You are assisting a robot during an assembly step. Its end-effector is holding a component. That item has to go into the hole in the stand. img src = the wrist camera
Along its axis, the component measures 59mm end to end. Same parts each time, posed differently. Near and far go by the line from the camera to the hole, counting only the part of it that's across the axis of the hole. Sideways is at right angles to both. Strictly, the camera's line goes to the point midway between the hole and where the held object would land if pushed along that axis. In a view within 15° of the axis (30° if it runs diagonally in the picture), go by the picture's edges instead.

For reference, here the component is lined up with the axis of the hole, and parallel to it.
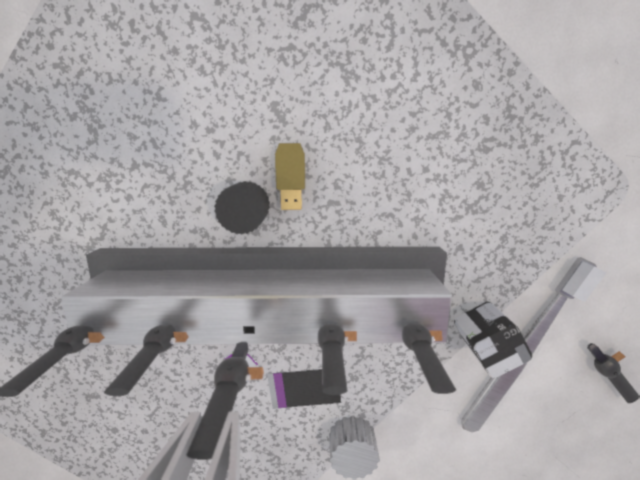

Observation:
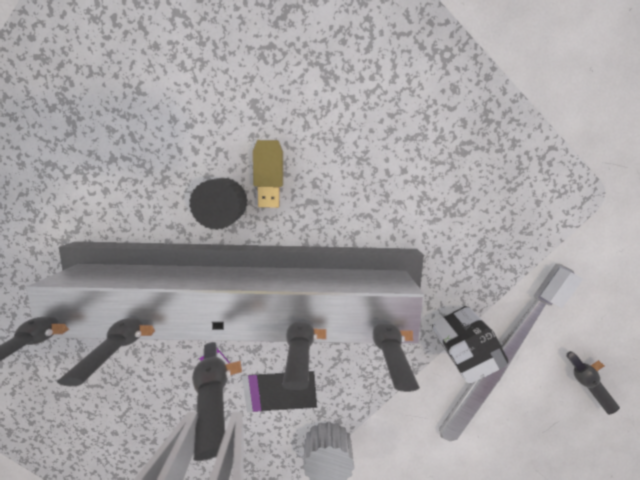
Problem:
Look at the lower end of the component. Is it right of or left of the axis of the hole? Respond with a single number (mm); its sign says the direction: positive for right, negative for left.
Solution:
1
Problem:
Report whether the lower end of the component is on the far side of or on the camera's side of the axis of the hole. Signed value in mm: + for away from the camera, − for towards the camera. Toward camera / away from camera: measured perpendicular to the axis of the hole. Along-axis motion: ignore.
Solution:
3
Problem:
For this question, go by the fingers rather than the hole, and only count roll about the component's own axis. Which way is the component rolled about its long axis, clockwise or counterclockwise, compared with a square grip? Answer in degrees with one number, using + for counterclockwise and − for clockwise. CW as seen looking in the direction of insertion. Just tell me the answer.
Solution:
4
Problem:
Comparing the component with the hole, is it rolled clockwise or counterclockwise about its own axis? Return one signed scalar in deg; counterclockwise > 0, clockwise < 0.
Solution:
6
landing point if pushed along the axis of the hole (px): (217, 331)
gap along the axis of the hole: 12 mm

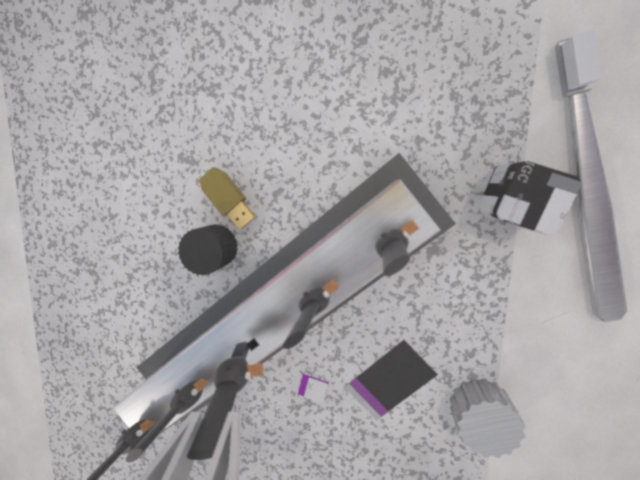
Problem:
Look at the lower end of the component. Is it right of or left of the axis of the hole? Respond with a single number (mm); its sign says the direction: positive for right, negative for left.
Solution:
-4
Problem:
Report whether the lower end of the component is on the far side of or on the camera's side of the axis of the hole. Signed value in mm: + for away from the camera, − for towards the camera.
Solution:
-1
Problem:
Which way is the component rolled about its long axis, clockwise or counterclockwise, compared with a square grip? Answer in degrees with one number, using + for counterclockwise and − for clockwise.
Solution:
9
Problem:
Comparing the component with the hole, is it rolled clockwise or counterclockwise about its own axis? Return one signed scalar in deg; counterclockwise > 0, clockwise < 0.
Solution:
-31
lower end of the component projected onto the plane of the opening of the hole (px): (247, 339)
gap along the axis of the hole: 4 mm

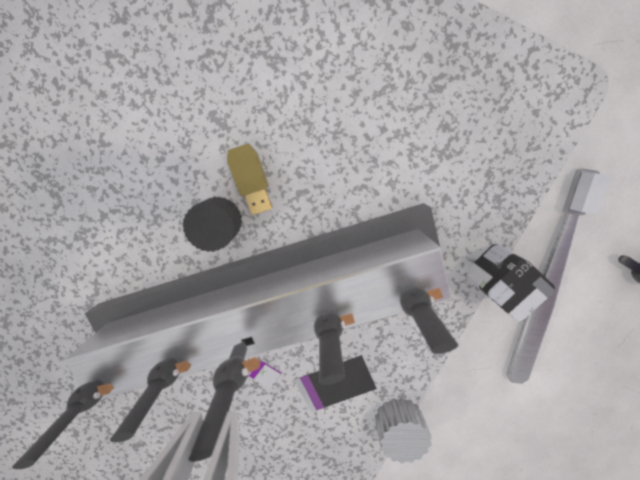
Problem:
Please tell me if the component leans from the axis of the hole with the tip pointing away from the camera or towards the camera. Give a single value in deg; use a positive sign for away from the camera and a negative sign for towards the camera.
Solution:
0
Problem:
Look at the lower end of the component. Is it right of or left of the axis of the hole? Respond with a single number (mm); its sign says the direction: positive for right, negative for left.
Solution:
-2
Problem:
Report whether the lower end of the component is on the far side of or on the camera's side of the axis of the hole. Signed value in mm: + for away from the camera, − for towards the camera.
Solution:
-3
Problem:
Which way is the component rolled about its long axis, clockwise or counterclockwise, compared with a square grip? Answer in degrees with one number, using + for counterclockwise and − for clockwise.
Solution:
24
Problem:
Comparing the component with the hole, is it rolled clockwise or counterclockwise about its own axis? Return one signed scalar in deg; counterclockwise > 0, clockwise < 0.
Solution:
7
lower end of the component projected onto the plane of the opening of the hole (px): (244, 335)
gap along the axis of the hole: 7 mm

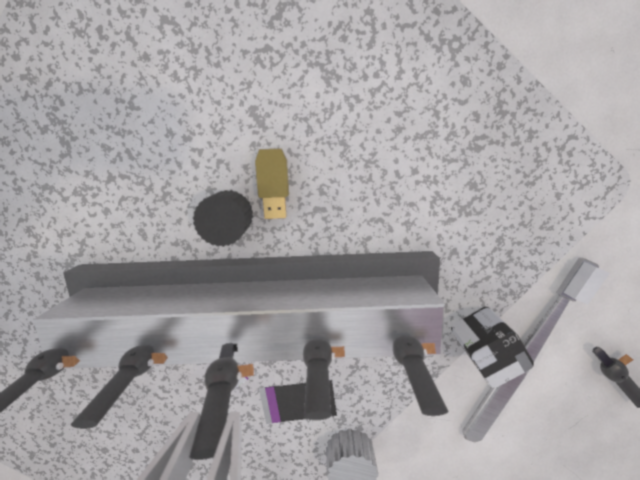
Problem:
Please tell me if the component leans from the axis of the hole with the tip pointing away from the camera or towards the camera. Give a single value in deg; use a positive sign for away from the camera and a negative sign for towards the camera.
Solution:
4
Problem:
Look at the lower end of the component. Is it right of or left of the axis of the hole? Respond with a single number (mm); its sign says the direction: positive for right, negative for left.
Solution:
-2
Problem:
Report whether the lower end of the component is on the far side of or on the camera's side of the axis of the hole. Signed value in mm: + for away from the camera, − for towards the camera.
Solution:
-3
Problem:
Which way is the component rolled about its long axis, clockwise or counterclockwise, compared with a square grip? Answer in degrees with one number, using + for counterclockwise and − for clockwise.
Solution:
4
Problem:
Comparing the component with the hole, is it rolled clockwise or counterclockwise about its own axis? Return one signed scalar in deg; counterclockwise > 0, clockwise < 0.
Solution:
2
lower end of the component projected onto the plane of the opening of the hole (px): (230, 341)
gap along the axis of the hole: 2 mm

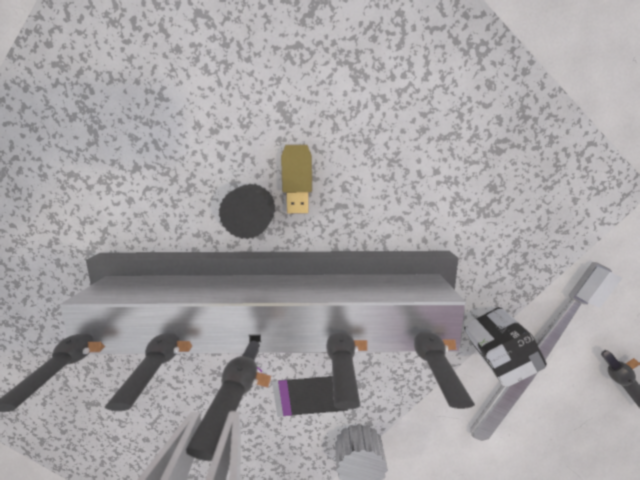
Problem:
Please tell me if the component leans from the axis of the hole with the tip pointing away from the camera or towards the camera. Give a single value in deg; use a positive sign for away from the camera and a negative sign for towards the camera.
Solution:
-2
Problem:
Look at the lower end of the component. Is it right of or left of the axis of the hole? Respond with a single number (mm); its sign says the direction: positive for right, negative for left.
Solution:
1
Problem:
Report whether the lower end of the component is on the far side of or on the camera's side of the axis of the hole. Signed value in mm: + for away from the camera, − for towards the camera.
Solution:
-1
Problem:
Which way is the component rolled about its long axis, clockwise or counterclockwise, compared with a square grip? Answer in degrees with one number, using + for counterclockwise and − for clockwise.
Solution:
-14
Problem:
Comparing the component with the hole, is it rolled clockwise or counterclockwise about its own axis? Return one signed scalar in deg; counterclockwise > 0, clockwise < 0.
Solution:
-14
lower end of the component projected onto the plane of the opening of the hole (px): (257, 336)
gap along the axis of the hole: 6 mm

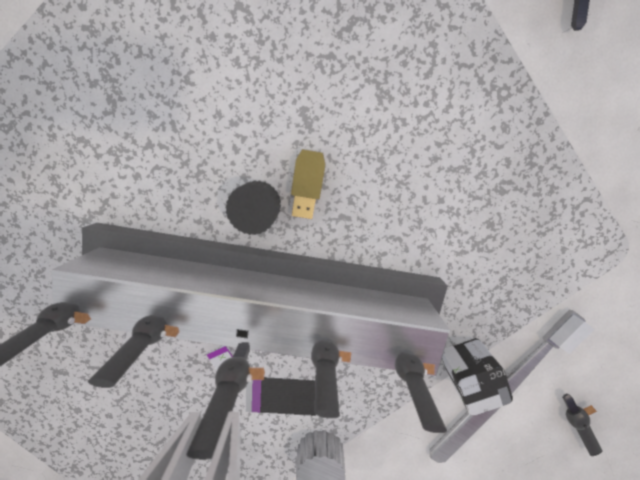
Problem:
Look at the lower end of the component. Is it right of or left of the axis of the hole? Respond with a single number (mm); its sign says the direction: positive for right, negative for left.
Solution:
3
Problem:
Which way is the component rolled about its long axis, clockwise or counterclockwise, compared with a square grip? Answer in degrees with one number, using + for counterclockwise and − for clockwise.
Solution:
0
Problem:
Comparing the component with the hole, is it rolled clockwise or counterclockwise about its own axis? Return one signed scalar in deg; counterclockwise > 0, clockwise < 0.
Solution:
10
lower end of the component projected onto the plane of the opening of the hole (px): (248, 334)
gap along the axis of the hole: 8 mm

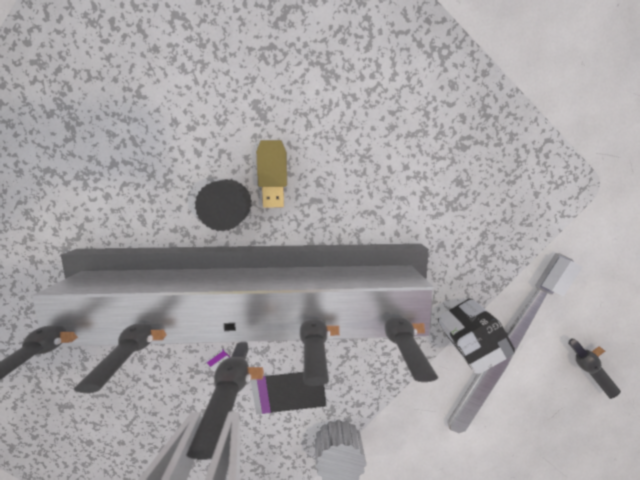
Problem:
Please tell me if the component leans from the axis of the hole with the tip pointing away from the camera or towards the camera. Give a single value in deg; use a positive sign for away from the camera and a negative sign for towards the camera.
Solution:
-3
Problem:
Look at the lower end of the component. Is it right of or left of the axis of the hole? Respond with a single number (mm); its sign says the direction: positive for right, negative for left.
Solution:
9
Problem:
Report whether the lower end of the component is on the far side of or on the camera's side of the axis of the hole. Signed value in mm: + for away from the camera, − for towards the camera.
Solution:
0
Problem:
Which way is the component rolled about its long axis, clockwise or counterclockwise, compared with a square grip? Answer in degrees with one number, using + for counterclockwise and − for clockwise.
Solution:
0
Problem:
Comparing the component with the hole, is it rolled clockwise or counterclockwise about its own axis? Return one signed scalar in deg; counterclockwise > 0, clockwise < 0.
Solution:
0
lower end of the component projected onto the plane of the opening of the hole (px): (247, 333)
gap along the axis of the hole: 9 mm
